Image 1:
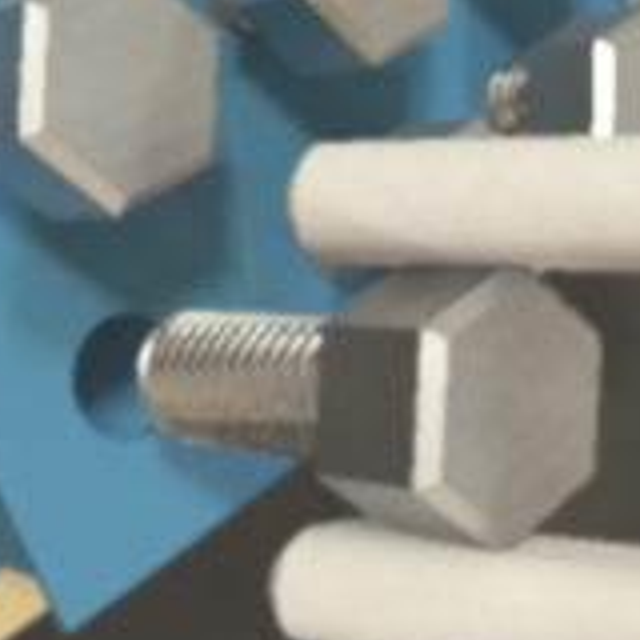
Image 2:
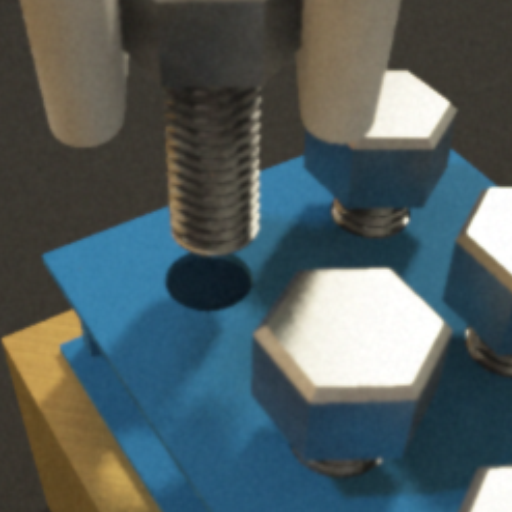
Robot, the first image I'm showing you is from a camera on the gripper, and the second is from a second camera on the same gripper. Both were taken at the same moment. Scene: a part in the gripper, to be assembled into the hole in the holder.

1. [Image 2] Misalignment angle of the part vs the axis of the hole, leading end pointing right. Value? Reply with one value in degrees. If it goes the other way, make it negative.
0
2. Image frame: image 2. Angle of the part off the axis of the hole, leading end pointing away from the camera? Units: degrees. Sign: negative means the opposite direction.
0
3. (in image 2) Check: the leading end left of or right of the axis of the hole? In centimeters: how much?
right, 0.08 cm
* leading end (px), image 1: [188, 374]
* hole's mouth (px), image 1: [127, 376]
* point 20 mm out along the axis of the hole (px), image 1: [257, 392]
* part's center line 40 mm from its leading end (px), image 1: [524, 409]
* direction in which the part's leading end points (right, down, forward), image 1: [-0.56, -0.01, 0.83]
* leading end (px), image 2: [214, 228]
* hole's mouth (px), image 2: [208, 279]
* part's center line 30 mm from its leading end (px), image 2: [211, 31]
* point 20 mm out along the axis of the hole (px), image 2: [206, 166]
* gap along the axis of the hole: 0.97 cm
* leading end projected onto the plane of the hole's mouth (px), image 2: [214, 280]
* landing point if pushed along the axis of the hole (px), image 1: [129, 368]
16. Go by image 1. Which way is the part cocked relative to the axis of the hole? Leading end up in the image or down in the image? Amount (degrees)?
0 degrees
